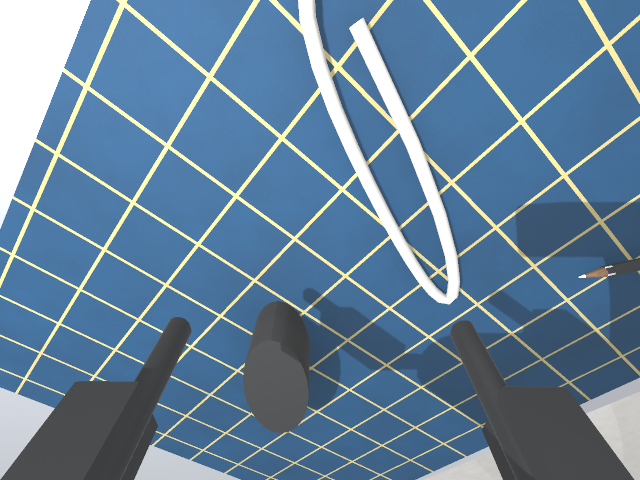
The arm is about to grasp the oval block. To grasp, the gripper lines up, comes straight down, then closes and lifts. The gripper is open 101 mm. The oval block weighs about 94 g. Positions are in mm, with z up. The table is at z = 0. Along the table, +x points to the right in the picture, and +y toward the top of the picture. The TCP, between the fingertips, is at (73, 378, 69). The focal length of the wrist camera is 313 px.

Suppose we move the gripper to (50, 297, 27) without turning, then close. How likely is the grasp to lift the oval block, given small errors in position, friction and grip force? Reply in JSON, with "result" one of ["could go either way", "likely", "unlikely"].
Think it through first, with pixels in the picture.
Open fingertips: (205, 367) and (363, 369)
Their height above the table: 27 mm
Way in: clear.
The fingers overlap it by 7 mm from their tips.
Width at the pads: 39 mm
Once gripped, the pads press on it about 10° from head-on.
Weight: about 94 g
Center of mass: (279, 370), 15 mm horizontally from the middle of where it's gripped
The pads can hold that.
Answer: {"result": "likely"}
